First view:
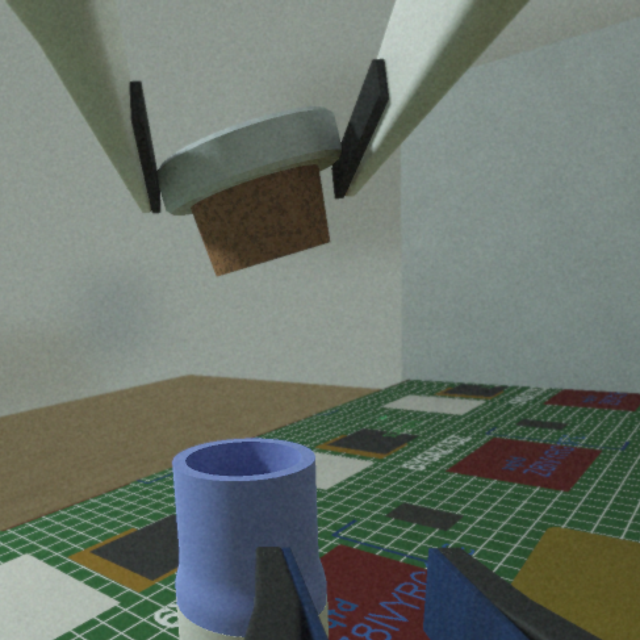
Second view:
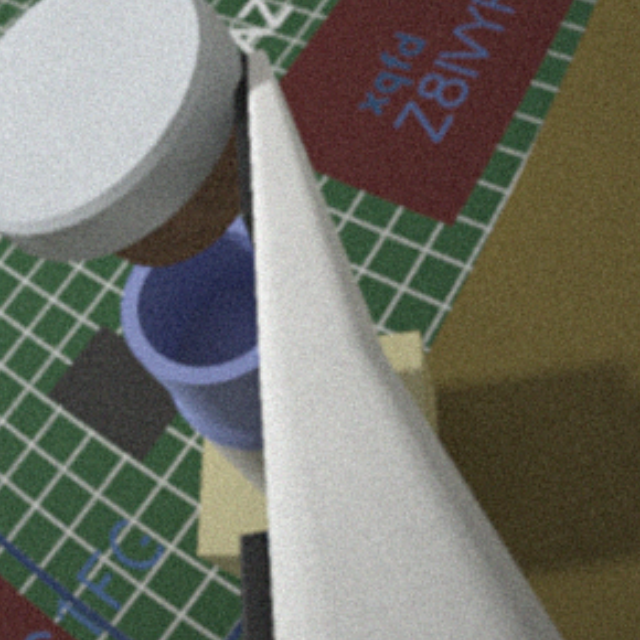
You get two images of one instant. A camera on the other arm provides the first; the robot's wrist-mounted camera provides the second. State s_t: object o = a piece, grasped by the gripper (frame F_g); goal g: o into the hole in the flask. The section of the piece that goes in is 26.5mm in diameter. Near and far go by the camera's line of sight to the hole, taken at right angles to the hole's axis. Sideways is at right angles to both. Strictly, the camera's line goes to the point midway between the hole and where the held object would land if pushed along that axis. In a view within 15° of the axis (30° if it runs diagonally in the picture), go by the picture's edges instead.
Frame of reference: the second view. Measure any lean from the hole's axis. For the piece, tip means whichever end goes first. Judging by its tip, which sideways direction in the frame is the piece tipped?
Right
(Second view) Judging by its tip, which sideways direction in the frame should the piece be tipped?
Left
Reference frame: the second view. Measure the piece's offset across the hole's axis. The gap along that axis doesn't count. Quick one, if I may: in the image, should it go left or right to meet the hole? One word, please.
left
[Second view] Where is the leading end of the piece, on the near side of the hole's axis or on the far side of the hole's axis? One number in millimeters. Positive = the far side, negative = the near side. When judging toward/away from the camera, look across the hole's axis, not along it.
-10.0
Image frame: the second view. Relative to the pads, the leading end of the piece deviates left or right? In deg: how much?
right, 13°
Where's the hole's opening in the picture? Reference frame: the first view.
(242, 457)
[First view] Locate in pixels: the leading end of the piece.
(272, 259)
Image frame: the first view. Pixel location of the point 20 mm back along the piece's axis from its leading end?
(246, 163)
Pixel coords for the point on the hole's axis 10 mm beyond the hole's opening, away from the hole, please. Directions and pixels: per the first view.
(240, 416)
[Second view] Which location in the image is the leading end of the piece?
(174, 183)
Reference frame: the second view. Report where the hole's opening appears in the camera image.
(209, 296)
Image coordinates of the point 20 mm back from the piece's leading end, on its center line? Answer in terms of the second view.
(86, 103)
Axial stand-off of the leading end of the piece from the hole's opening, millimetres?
45.1 mm
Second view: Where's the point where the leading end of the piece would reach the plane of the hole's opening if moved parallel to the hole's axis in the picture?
(259, 323)
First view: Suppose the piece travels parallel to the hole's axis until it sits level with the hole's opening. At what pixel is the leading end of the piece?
(281, 464)
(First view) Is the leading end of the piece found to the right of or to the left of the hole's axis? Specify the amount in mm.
right, 8.7 mm
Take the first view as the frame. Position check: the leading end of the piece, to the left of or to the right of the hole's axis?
right
